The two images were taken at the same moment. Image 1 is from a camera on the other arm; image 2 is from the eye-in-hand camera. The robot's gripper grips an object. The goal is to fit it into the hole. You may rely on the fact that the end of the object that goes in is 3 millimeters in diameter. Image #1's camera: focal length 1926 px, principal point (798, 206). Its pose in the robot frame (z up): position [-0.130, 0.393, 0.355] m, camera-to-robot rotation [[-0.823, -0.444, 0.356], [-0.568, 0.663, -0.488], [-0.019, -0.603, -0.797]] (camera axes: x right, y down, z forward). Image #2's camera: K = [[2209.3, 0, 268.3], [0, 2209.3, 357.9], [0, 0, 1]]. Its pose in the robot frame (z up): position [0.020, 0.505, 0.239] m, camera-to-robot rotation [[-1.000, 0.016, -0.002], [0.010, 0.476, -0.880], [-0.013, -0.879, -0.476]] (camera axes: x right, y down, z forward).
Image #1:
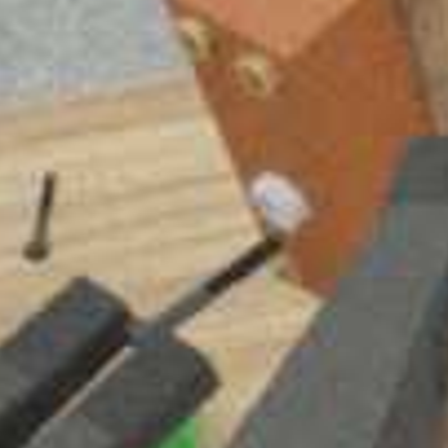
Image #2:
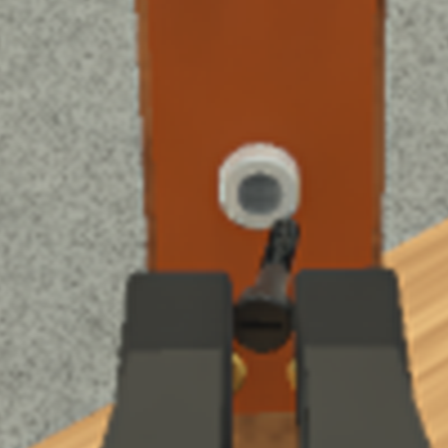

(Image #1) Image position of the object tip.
(278, 241)
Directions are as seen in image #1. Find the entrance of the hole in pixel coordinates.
(270, 210)
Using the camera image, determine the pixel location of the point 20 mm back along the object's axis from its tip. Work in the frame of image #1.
(155, 329)
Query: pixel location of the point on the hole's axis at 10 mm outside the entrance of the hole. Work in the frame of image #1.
(216, 260)
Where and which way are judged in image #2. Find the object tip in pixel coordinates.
(285, 230)
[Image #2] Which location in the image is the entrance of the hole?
(259, 194)
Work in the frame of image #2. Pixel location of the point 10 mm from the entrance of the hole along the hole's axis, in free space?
(260, 238)
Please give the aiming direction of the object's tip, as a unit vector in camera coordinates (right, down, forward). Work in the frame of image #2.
[0.10, -0.41, 0.91]
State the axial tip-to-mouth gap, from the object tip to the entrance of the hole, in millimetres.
2 mm
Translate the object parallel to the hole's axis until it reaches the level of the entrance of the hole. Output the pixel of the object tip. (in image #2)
(285, 221)
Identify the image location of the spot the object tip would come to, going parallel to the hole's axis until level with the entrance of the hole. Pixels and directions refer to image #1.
(288, 231)
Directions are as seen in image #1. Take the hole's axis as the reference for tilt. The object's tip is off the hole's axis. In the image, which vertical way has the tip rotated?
Down
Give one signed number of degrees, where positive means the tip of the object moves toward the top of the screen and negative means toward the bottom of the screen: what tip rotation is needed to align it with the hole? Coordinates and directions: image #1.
8
